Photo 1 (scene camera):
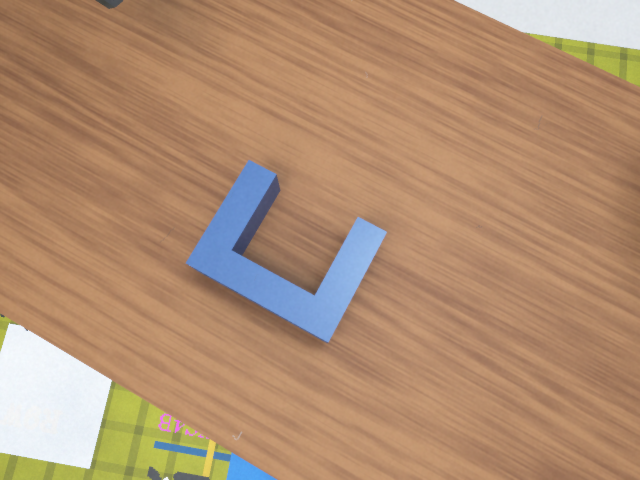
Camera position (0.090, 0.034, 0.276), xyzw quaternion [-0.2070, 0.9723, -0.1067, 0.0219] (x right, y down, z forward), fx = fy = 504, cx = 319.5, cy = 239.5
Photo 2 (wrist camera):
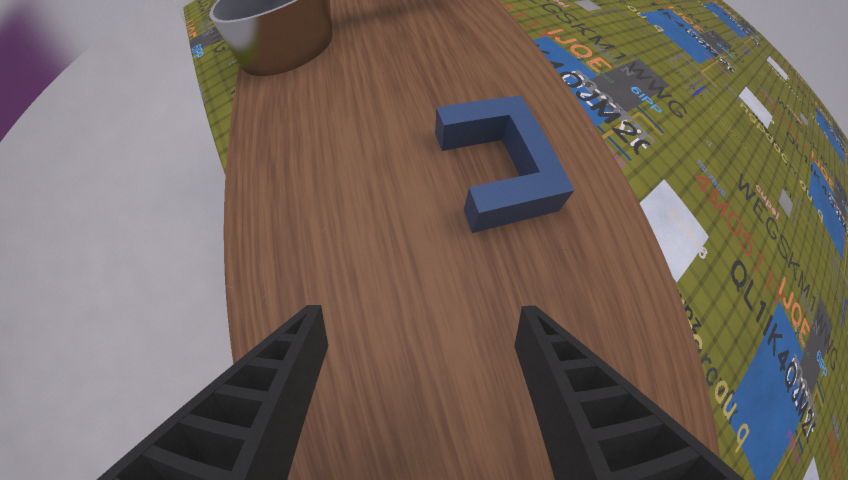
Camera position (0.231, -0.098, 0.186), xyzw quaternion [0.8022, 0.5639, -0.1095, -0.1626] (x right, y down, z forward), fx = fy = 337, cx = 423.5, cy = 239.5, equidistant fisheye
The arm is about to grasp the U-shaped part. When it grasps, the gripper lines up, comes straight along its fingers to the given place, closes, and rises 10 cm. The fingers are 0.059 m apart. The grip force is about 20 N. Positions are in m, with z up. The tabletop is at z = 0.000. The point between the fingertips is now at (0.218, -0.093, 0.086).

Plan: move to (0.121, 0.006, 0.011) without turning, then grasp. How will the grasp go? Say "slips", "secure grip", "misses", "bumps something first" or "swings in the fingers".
secure grip

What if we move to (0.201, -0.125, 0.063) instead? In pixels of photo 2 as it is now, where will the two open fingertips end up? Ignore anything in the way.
(257, 316) and (404, 323)

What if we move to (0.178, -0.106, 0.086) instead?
(265, 226) and (432, 225)
